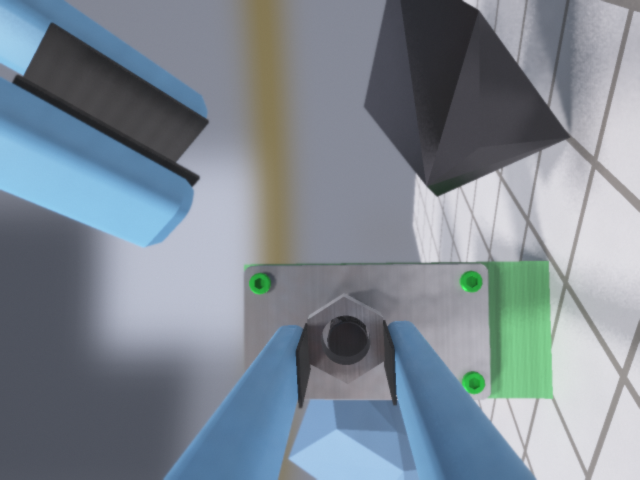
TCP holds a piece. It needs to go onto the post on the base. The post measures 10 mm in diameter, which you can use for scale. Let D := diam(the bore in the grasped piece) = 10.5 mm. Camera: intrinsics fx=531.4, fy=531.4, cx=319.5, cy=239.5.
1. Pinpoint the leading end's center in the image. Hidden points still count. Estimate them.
(345, 333)
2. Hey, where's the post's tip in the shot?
(347, 342)
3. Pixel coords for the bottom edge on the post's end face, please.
(347, 362)
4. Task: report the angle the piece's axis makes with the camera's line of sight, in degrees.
9°
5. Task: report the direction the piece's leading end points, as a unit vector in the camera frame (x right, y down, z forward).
[0.05, 0.01, 1.00]
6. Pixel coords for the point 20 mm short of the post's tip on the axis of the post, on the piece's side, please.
(347, 357)
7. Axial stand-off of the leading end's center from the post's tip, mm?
Can't tell exactly when looking along the axis: roughly 0 to 9 mm. A side view would settle it.
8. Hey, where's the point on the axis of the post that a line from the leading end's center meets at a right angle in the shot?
(347, 344)
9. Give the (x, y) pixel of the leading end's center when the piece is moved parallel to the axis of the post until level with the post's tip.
(345, 331)
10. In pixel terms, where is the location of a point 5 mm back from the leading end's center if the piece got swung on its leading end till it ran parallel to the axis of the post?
(345, 336)
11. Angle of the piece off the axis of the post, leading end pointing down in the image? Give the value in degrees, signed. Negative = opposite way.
-2
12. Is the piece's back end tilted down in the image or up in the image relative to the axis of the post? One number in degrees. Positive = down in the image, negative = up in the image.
2
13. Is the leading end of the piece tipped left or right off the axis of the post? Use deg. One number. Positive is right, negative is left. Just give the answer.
0
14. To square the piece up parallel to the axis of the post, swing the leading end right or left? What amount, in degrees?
0°
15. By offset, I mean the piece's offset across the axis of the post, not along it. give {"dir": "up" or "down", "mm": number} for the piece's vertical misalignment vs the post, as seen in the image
{"dir": "up", "mm": 2.5}
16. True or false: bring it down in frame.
True
